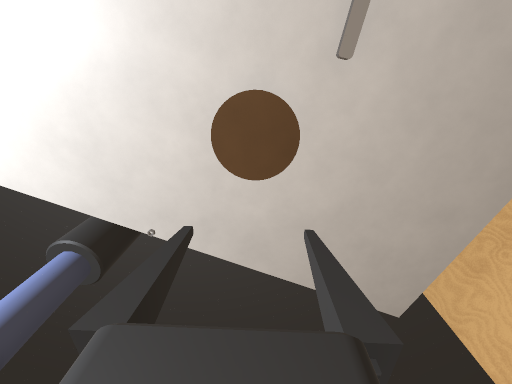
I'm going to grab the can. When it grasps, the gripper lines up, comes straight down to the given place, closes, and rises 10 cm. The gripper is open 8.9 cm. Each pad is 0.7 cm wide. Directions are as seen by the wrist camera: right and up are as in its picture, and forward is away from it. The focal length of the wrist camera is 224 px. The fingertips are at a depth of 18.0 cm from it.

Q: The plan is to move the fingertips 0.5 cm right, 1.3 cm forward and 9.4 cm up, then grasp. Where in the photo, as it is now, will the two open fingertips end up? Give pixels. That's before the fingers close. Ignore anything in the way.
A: (202, 118) and (306, 120)

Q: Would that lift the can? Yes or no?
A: Yes
